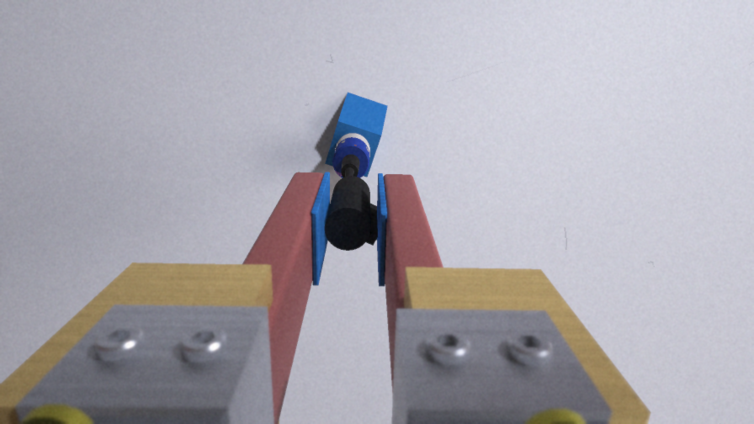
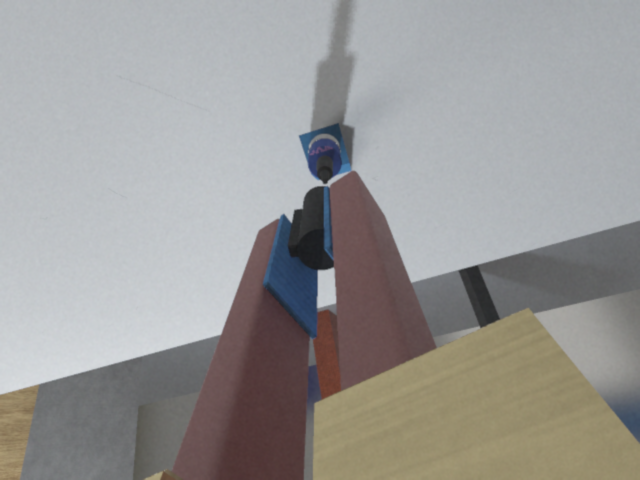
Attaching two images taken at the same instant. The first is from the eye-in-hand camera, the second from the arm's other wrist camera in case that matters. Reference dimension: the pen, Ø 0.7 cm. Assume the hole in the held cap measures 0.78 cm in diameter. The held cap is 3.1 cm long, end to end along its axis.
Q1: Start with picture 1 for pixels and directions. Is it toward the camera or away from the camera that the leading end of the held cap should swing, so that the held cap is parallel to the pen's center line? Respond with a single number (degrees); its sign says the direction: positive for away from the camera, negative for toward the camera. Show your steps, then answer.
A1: Leading end at [351, 193]
30 mm back along its center line: [347, 228]
If it were straight, that would be at [347, 228]
The difference has a component of 0.0 px away from the camera
At about 3.66 px/mm, that's 0.0 / 3.66 = 0.0 mm
Its tail end leans asin(0.0 / 30) = 0° that way
Answer: 0

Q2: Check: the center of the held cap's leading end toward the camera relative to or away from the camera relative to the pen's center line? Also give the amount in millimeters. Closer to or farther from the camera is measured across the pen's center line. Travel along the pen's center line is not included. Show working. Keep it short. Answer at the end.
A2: Picture 1: leading end at [351, 193], pen at [348, 178]
Picture 2: leading end at [321, 202], pen at [325, 181]
Let g be the gap along the axis, d the offset away from picture 1's camera, and s the offset to the right in picture 1
s ≈ 1.7 mm
In picture 1 it looks 4.4 mm out along the axis: 0.27 g + 0.96 d - 0.02 s = 4.4
In picture 2 it looks 6.6 mm out along the axis: 0.32 g - 0.86 d + 0.41 s = 6.6
Solving: g = 17.6 mm, d = -0.3 mm
Answer: Toward, 0.3 mm
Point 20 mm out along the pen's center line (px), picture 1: [345, 195]
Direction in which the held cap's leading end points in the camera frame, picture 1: [-0.02, -0.33, 0.94]
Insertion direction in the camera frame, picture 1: [-0.02, -0.33, 0.94]
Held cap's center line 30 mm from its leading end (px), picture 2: [321, 248]
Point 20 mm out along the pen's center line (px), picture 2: [325, 202]
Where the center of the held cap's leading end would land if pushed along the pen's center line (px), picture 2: [321, 184]
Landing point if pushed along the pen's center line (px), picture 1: [353, 178]
